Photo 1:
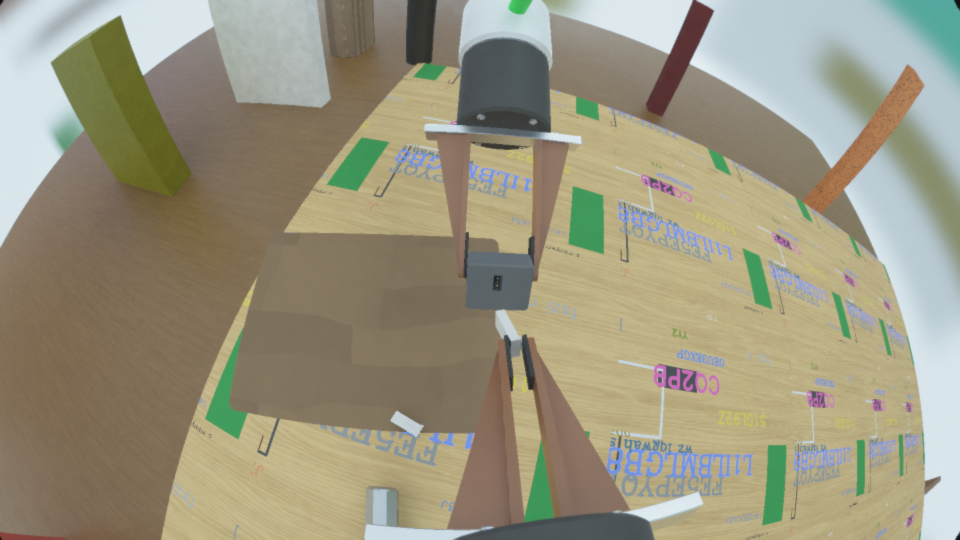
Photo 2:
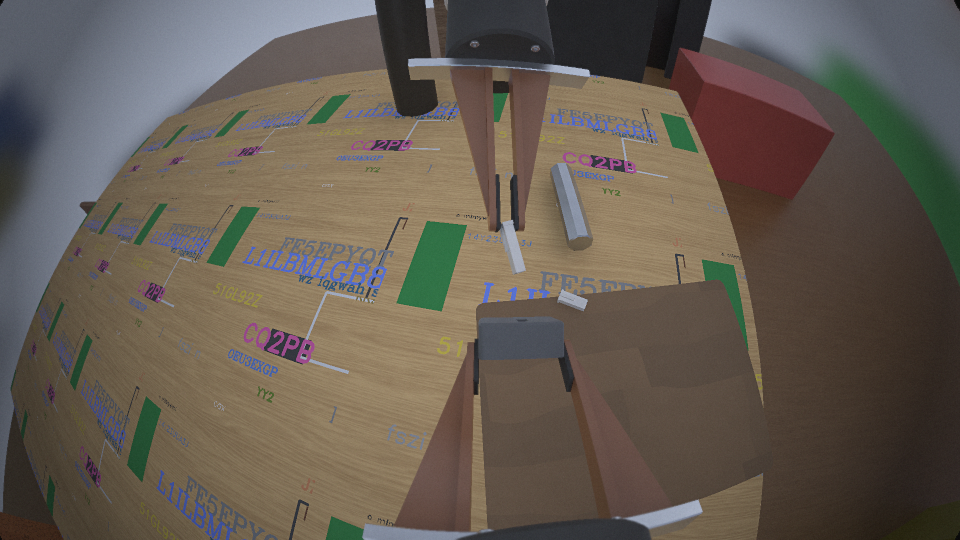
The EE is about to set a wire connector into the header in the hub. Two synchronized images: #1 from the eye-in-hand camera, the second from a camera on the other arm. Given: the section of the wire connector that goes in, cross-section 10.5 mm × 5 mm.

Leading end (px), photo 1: (499,317)
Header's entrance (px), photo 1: (497,283)
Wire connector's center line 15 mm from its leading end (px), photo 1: (508,334)
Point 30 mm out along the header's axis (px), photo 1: (501,312)
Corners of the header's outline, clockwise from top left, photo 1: (493,275), (502,275), (501,290), (492,290)
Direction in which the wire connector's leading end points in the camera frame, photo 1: [-0.26, -0.49, 0.83]
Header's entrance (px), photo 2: (522,320)
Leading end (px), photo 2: (519,272)
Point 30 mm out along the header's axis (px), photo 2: (521,259)
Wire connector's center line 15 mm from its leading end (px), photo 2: (511,244)
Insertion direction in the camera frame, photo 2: [0.01, 1.00, -0.06]
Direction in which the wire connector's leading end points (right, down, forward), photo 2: [0.26, 0.96, -0.06]
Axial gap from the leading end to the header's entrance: 23.8 mm
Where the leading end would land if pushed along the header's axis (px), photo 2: (519,318)
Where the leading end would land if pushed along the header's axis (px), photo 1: (496,294)
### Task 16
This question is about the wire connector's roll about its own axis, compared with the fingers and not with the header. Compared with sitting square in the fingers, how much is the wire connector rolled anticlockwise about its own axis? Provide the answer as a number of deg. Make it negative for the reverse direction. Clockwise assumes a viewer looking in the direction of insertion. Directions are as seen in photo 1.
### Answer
-0.2
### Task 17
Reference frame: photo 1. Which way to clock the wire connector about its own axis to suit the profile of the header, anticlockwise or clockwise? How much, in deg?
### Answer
5.1° clockwise
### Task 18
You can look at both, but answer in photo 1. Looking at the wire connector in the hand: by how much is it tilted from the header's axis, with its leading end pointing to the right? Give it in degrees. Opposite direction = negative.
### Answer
-13.8
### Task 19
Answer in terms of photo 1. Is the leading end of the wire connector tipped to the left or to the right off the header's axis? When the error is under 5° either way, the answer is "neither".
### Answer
Left
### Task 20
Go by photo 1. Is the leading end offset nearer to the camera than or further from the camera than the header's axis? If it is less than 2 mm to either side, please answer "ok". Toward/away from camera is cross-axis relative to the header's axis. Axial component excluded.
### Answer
Further
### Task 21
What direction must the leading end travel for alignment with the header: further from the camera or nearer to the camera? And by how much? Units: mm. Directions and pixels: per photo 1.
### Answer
8.1 mm nearer
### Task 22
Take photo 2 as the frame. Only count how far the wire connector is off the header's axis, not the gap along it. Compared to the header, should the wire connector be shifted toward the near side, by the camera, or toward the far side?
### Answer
Toward the near side, 8.1 mm.
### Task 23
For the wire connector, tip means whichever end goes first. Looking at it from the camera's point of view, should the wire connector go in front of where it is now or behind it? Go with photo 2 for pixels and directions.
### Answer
front
